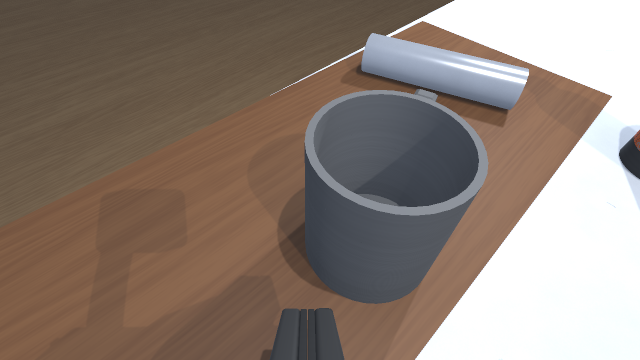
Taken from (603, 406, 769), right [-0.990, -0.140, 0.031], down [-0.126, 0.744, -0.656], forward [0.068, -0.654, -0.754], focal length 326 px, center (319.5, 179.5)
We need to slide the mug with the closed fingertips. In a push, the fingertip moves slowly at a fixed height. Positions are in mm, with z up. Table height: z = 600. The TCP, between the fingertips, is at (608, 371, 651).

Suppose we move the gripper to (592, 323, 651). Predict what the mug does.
It slides along with almost no turn.
